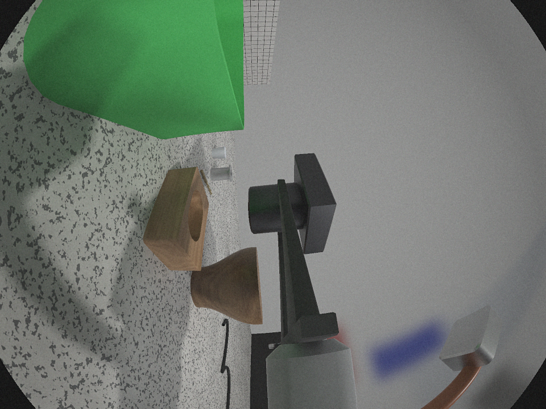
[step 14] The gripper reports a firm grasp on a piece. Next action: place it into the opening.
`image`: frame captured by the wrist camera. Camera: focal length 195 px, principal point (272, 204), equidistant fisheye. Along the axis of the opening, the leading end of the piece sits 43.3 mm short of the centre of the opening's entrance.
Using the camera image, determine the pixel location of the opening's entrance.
(196, 214)
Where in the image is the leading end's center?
(250, 209)
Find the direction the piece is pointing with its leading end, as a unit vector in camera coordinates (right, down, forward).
[-1.00, 0.10, 0.00]
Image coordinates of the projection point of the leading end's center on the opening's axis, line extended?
(250, 211)
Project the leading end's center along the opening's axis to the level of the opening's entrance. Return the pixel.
(193, 213)
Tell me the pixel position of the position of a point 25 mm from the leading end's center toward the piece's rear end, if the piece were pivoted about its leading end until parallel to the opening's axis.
(284, 207)
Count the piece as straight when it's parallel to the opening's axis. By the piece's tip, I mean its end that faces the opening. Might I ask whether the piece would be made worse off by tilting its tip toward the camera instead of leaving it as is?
No
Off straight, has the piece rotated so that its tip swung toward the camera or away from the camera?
Away from the camera
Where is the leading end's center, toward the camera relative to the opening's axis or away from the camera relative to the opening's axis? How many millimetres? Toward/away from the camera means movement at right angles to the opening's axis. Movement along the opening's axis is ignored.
Unclear from this view: somewhere between 8.0 mm toward and 4.0 mm away. A closer look or another angle would help.
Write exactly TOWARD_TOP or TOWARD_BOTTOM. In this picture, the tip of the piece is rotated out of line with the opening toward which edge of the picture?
TOWARD_BOTTOM
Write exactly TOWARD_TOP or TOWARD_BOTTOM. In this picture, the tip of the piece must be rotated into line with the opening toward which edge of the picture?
TOWARD_TOP
